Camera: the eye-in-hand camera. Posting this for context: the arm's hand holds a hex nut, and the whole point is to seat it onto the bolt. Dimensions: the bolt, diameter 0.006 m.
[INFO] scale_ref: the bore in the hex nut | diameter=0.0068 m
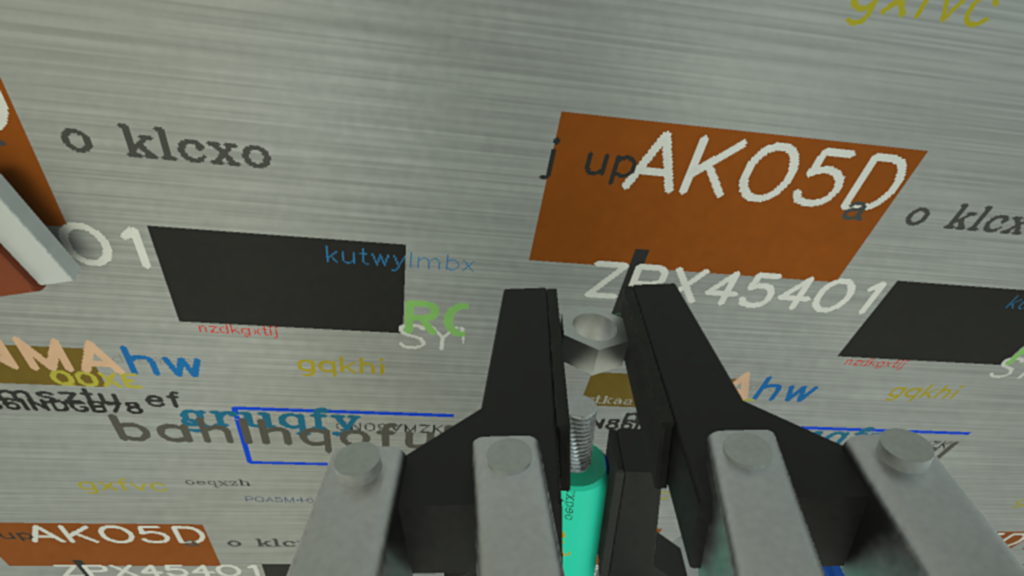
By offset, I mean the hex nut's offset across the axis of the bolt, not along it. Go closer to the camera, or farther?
Farther.
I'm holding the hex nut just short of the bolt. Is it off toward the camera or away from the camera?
It's off toward the camera.
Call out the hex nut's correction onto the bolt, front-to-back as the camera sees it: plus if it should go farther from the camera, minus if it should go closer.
+4.7 mm
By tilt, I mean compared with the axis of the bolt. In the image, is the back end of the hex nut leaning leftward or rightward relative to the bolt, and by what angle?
Rightward, 6°
